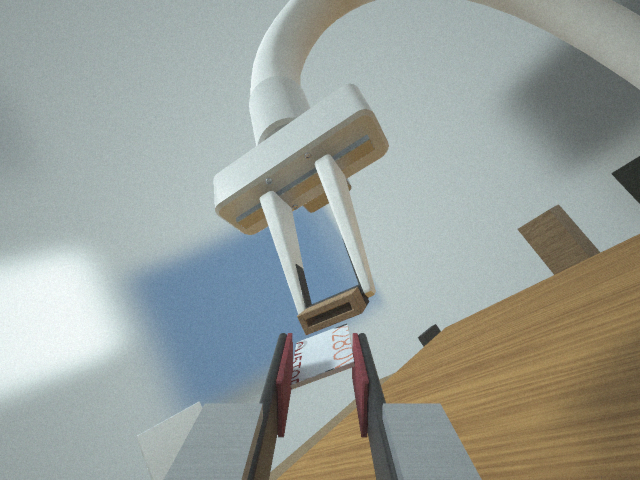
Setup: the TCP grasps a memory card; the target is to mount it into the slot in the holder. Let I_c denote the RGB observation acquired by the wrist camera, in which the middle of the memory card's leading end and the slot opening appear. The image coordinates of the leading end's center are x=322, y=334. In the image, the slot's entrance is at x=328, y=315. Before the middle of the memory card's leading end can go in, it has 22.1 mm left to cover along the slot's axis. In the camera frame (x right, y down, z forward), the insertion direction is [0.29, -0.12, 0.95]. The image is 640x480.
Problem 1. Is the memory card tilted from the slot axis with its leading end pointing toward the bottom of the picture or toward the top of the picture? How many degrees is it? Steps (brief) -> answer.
Leading end at x=322, y=334
30 mm back along its center line: x=322, y=372
If it were straight, that would be at x=297, y=364
The difference has a component of 6.3 px toward the bottom of the picture
At about 2.69 px/mm, that's 6.3 / 2.69 = 2.3 mm
Its tail end leans asin(2.3 / 30) = 4° that way, so its leading end points toward the top of the picture
So: up, 4°
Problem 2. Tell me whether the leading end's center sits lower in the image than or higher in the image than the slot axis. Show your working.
Leading end at x=322, y=334, slot at x=328, y=315
Gap along the axis ≈ 22.1 mm
Pushed straight in, it lands at x=335, y=319
Its miss has a component of 3.6 px toward the bottom of the picture
Scale that way ≈ 1.91 px/mm
Offset = 3.6 / 1.91 = 1.9 mm
So: lower
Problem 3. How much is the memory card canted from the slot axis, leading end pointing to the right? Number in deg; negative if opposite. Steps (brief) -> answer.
Leading end at x=322, y=334
30 mm back along its center line: x=322, y=372
If it were straight, that would be at x=297, y=364
The difference has a component of 23.8 px to the right
At about 2.71 px/mm, that's 23.8 / 2.71 = 8.8 mm
Its tail end leans asin(8.8 / 30) = 17° that way, so its leading end points to the left
So: -17
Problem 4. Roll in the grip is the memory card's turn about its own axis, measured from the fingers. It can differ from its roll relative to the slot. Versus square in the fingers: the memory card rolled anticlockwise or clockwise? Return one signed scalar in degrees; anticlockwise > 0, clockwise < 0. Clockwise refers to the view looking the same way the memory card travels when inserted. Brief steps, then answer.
Across its leading end, its midline runs from x=297, y=344 to x=347, y=325
Square in the fingers, that would run from x=295, y=334 to x=349, y=334
So it's rolled about 22° anticlockwise
So: 22
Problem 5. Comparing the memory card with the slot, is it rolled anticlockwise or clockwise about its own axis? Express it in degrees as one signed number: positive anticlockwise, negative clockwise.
-5
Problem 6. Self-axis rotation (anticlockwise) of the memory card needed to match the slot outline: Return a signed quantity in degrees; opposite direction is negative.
5
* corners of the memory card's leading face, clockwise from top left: x=296, y=342, x=347, y=323, x=348, y=327, x=298, y=346
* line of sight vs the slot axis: 24°
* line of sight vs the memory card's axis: 25°
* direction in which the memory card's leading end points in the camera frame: [0.00, -0.20, 0.98]
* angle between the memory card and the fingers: 0°
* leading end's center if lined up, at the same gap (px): x=314, y=329
